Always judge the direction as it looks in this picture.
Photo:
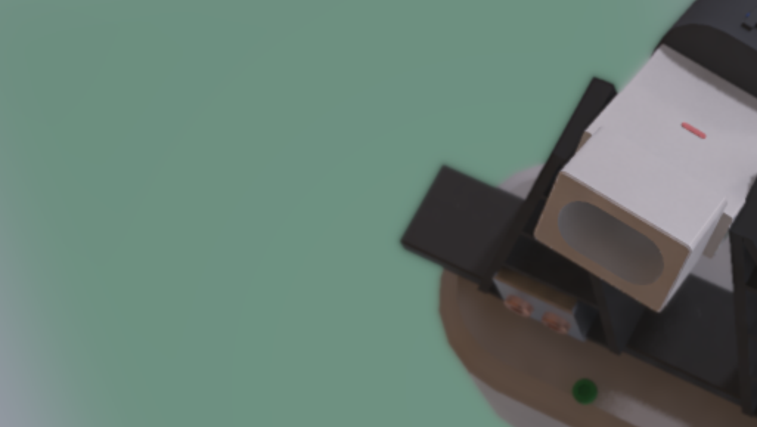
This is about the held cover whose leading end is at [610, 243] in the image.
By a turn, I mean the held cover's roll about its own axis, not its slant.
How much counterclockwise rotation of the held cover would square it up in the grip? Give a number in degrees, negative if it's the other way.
+10
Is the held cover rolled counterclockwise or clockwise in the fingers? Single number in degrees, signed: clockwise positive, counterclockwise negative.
+10
